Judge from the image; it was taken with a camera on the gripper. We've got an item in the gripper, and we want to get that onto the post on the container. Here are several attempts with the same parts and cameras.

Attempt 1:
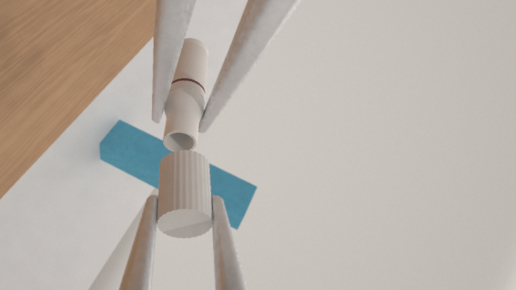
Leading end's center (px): (184,166)
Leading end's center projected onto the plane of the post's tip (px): (187,141)
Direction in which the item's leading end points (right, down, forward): [-0.02, -0.69, 0.72]
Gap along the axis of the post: 13 mm

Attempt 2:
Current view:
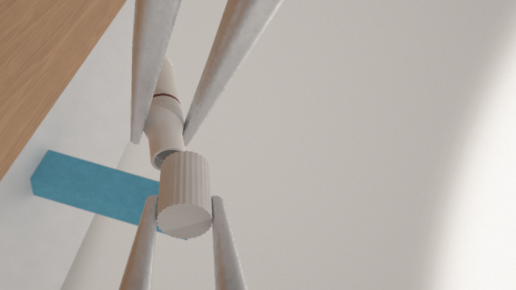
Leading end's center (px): (185,168)
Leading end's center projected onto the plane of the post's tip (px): (183,160)
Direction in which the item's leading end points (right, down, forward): [-0.01, -0.60, 0.80]
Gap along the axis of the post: 4 mm
